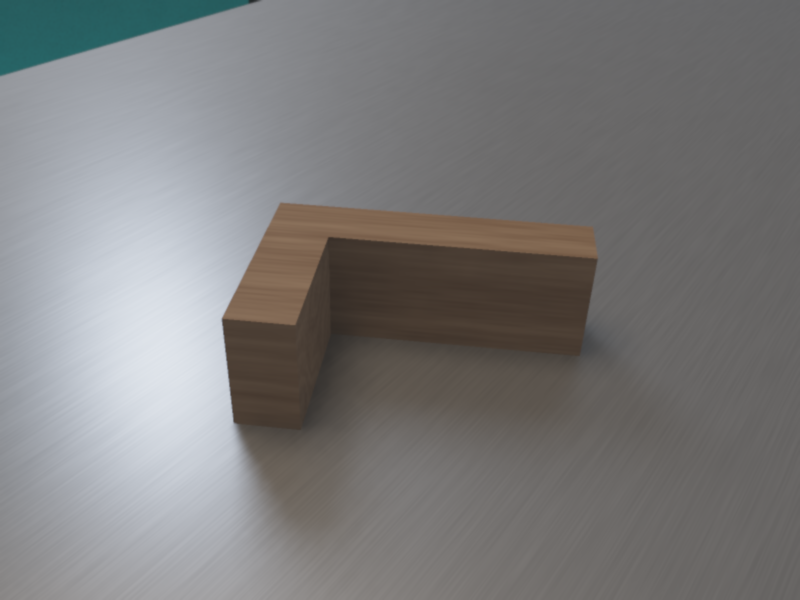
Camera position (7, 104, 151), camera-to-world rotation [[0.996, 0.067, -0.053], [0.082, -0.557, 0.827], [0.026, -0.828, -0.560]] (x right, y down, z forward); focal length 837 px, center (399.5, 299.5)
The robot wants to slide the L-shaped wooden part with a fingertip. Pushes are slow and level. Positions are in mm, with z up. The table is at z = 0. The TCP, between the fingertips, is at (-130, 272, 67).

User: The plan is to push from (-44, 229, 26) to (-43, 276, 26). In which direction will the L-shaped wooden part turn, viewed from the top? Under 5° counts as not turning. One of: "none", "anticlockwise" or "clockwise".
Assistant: clockwise
